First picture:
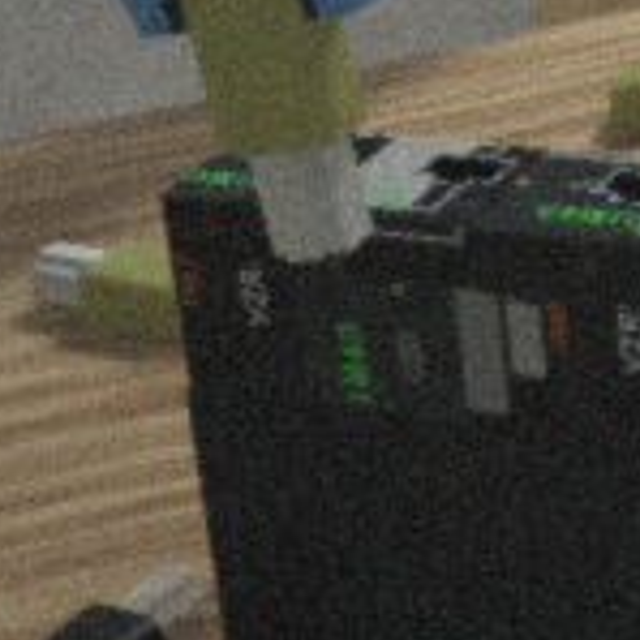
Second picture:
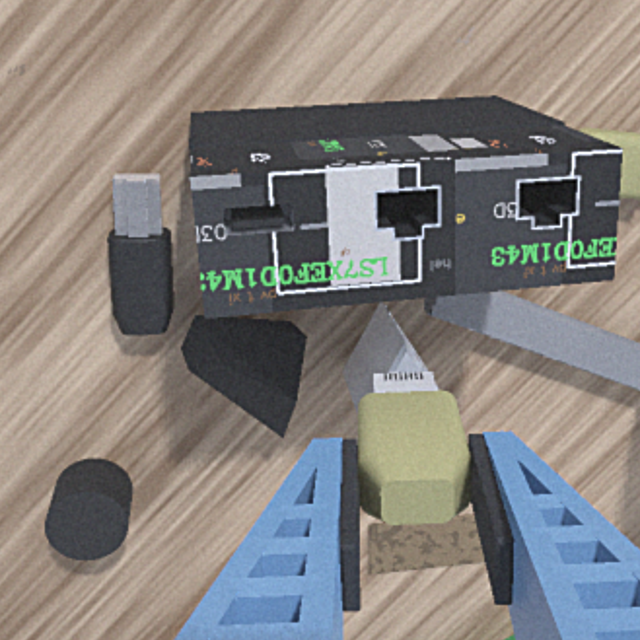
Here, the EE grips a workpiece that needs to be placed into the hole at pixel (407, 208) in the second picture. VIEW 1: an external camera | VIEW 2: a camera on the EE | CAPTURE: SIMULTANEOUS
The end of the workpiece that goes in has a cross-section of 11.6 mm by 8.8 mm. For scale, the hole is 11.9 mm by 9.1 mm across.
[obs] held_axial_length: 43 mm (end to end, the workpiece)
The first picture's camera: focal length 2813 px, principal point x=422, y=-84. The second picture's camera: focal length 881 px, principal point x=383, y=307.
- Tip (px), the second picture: x=403, y=387
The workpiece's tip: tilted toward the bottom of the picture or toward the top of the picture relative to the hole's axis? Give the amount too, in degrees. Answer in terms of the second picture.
Down, 1.3°
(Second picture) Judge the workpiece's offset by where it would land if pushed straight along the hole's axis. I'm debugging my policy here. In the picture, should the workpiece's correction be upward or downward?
Upward
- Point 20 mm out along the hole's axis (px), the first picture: x=449, y=34
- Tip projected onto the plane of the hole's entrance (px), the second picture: x=399, y=379
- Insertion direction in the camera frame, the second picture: [-0.19, -0.34, 0.92]
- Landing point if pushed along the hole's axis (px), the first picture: x=328, y=271
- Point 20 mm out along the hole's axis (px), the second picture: x=433, y=236
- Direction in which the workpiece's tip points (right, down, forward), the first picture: [0.24, 0.95, 0.19]
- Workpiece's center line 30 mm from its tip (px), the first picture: x=266, y=26
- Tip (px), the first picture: x=324, y=244
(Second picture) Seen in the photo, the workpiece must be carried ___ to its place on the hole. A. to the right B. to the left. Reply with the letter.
A
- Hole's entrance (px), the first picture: x=465, y=167
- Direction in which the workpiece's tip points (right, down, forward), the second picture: [-0.03, -0.32, 0.95]
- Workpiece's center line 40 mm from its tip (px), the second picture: x=416, y=493
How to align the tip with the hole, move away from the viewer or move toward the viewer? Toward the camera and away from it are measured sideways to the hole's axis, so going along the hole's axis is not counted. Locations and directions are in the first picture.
Away
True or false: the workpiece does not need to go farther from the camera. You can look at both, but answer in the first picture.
False
